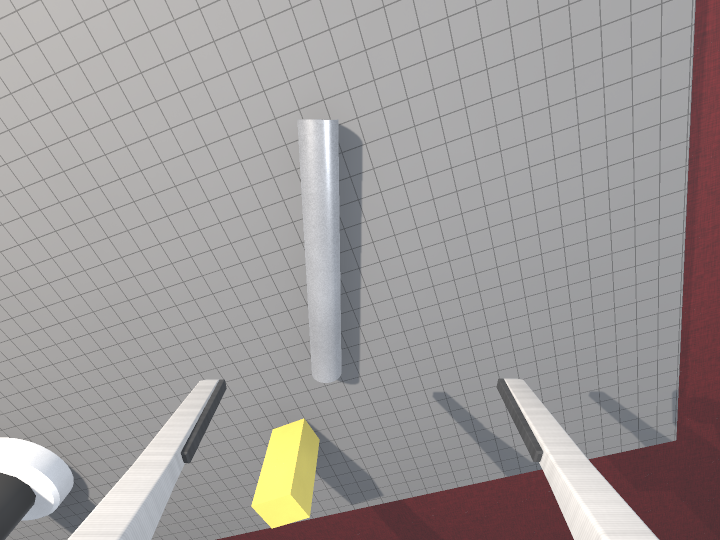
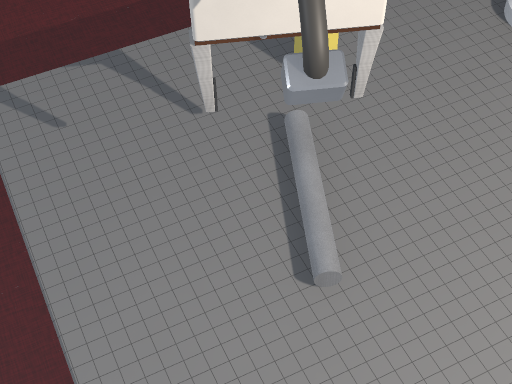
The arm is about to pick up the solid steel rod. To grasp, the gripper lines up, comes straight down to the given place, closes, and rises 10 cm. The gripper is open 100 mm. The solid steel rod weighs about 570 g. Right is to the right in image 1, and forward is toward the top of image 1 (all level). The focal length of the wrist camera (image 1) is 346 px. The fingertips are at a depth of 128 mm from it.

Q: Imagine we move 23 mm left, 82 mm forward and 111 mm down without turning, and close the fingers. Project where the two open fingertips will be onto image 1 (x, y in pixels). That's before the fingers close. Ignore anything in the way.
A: (233, 132) and (409, 131)

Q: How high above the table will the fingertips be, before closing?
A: 12 mm

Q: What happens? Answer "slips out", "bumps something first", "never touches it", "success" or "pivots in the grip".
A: pivots in the grip

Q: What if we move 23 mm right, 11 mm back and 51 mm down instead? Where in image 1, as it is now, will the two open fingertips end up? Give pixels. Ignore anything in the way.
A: (308, 330) and (502, 329)

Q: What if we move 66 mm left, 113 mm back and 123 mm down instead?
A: (221, 384) and (341, 384)
